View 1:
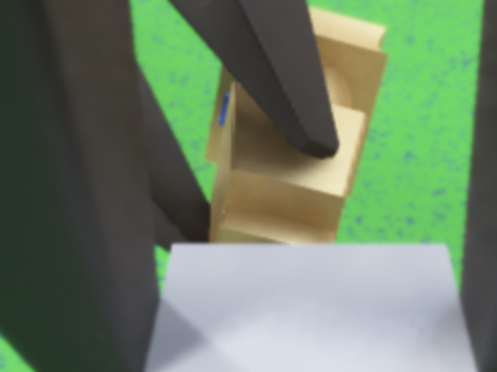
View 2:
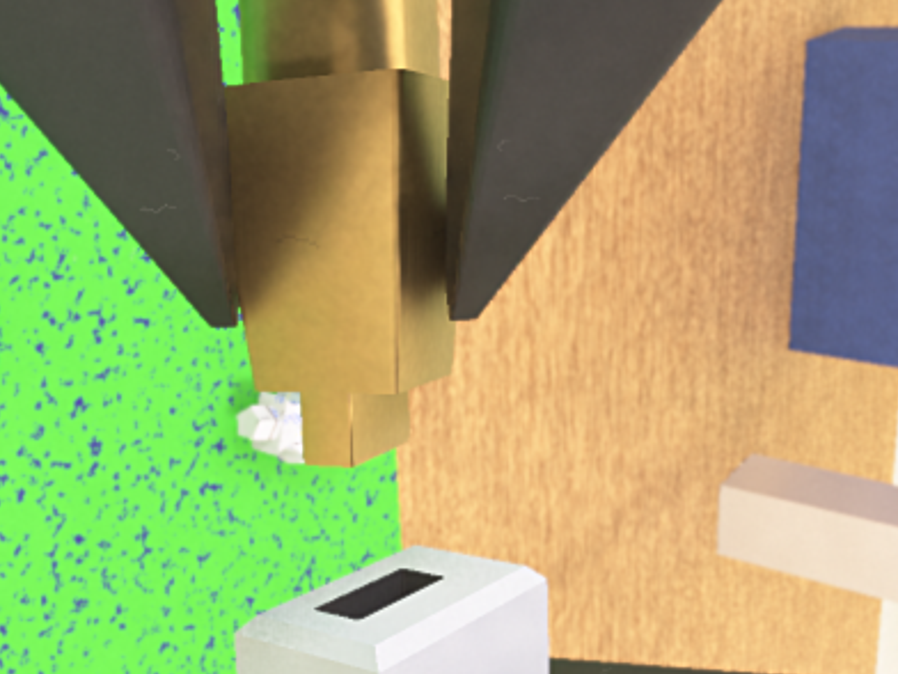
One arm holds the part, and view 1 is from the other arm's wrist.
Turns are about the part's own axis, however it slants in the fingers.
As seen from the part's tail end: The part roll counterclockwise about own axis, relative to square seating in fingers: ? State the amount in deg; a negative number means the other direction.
-25.4
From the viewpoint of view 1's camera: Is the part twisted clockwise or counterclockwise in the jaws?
counterclockwise
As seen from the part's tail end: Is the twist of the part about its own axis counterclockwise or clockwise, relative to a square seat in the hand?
clockwise
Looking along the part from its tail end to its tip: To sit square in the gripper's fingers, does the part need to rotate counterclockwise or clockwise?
counterclockwise
